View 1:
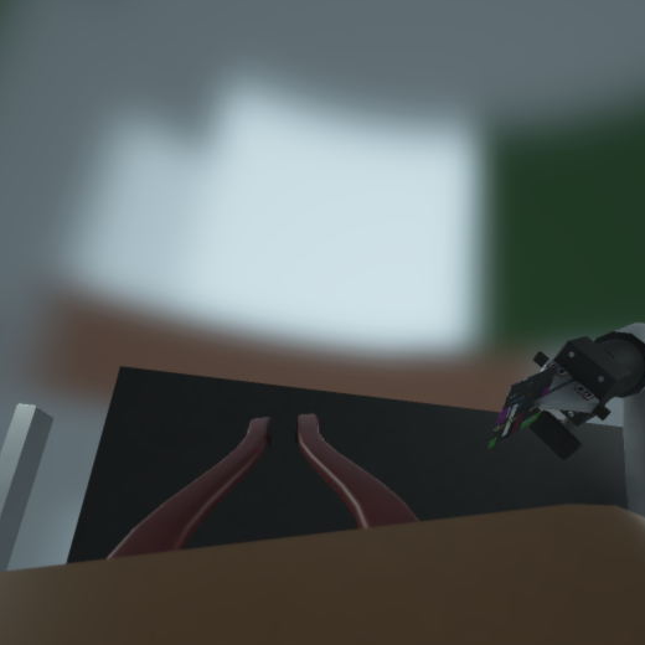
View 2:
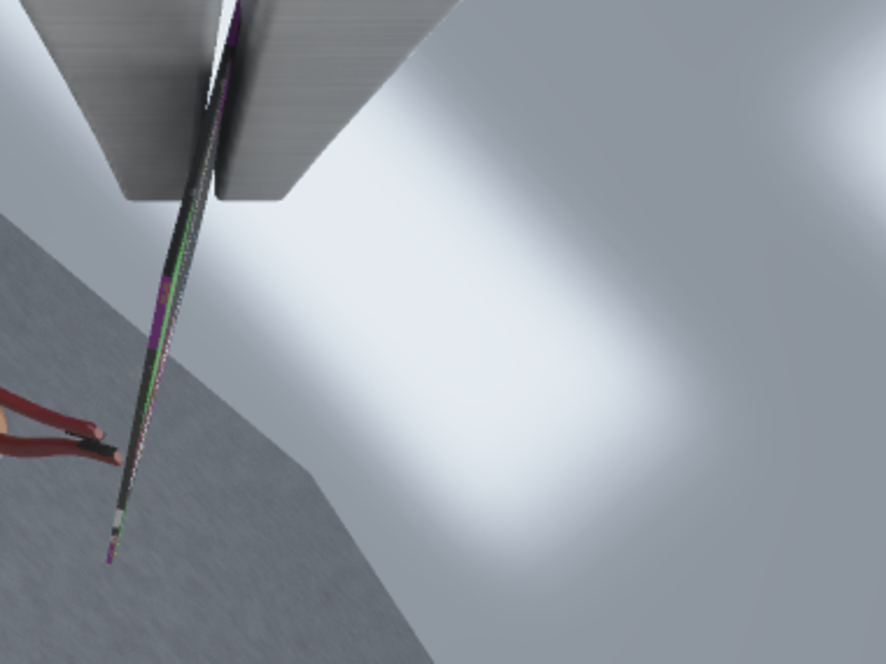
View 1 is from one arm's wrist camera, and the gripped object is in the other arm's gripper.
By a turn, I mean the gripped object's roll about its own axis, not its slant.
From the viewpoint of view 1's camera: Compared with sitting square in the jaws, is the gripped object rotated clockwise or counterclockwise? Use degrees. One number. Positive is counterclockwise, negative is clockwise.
+15

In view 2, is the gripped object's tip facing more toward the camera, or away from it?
Away

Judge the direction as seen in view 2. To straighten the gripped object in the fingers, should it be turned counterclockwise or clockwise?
Counterclockwise

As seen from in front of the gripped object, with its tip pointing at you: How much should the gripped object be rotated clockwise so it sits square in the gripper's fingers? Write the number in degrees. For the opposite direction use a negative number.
+15

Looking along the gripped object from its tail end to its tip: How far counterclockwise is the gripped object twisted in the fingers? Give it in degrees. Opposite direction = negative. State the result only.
-15
